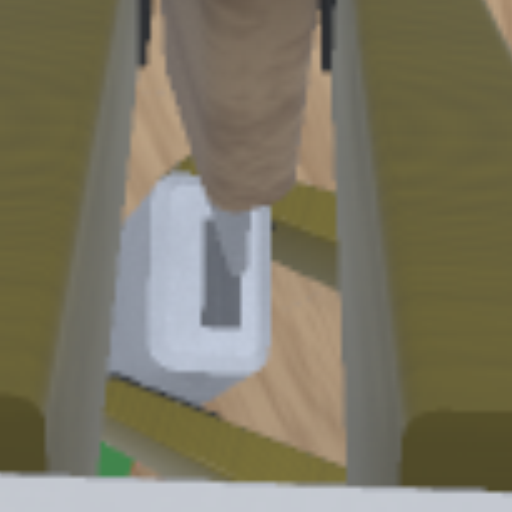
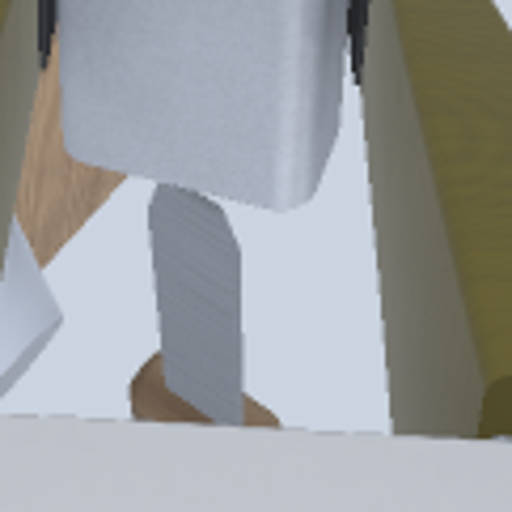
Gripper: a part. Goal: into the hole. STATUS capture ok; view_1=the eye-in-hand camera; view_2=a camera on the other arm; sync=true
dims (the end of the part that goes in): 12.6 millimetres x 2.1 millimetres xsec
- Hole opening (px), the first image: (221, 272)
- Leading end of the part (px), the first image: (226, 248)
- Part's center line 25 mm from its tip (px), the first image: (227, 197)
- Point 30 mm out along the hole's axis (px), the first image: (276, 224)
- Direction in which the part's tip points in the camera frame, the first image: [0.00, 0.49, 0.87]
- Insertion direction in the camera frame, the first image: [-0.24, 0.44, 0.86]
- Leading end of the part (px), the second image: (190, 192)
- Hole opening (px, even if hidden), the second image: (202, 155)
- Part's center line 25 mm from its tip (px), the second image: (197, 299)
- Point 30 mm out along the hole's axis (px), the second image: (200, 338)
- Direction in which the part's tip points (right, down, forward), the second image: [-0.05, -0.70, -0.71]
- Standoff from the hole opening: 0.007 m
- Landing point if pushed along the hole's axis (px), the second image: (191, 144)
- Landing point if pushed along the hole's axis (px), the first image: (214, 259)
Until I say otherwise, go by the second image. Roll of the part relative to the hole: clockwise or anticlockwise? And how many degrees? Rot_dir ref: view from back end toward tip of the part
18° anticlockwise
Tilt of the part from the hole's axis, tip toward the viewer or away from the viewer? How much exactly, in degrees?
14° toward
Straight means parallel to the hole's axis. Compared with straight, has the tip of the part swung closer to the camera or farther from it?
closer
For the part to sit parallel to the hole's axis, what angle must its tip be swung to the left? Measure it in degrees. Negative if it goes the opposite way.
-2
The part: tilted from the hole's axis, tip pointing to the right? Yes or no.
No
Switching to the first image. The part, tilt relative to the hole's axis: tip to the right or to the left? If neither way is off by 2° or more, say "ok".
Right
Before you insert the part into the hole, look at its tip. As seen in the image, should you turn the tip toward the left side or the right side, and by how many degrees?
The left side, 14 degrees
